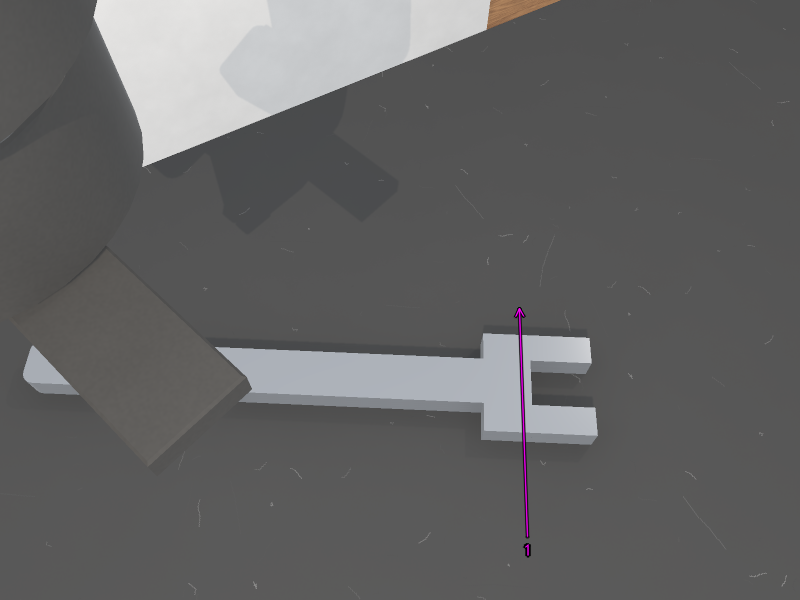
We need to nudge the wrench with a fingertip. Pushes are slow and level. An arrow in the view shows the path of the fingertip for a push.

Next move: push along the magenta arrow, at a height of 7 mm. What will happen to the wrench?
It slides, and turns counterclockwise by about 25° (seen from above).
